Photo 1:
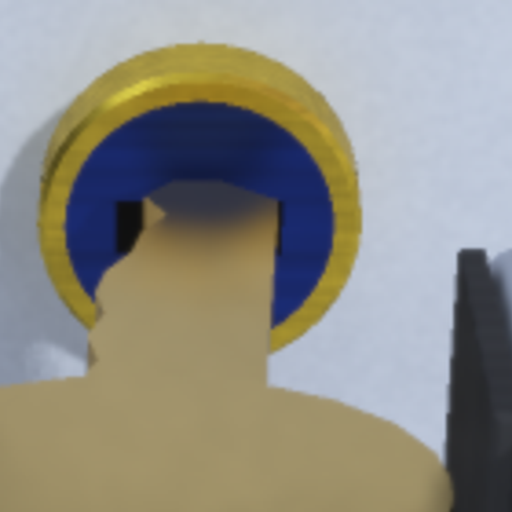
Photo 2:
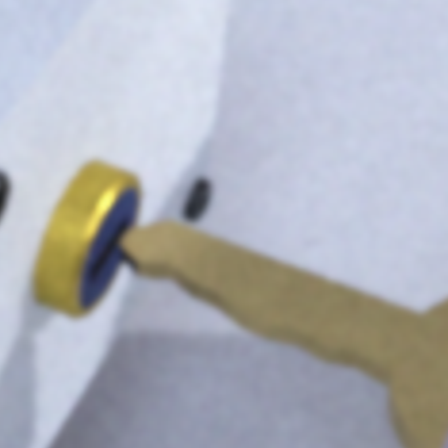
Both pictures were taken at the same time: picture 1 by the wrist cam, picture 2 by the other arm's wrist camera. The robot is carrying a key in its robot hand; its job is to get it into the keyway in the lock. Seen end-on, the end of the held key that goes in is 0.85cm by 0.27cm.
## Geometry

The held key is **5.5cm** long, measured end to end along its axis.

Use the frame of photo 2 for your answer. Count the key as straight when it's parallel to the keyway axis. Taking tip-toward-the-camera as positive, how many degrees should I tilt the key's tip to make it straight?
6 degrees
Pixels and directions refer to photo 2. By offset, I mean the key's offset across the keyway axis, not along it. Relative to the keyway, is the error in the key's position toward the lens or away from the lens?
Toward the lens
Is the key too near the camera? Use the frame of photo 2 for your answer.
Yes
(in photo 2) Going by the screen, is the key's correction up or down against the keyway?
The correction is down on the screen.
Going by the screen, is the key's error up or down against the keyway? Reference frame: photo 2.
The error is up on the screen.
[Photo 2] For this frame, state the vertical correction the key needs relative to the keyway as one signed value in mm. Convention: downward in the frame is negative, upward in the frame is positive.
-1.2 mm
